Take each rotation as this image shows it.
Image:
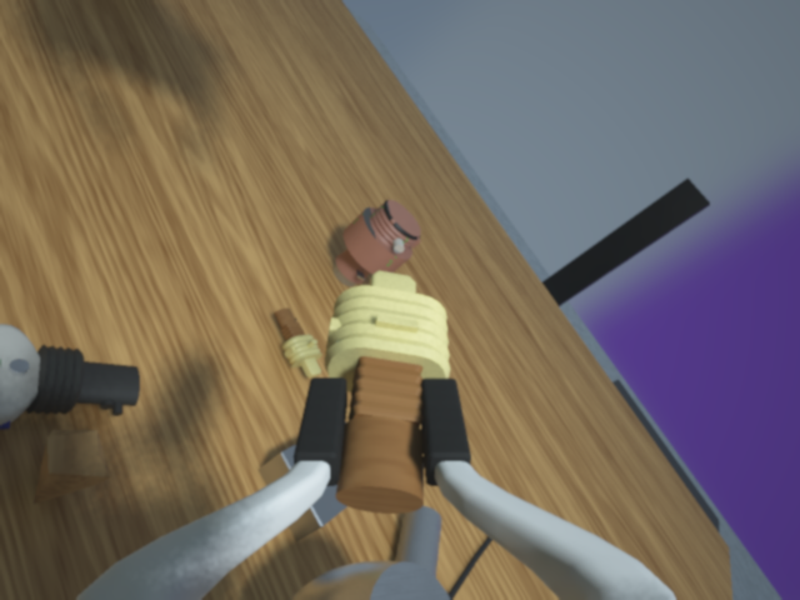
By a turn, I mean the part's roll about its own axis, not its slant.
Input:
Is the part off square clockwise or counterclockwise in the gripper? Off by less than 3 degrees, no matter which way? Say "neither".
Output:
clockwise
